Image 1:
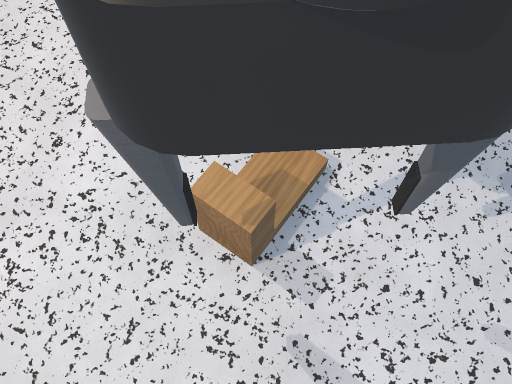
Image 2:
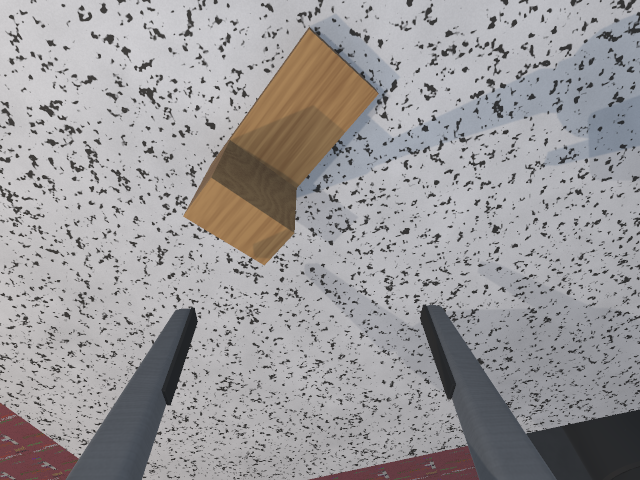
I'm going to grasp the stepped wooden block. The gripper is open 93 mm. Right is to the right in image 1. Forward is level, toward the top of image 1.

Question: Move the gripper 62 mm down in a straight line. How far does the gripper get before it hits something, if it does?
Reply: All the way
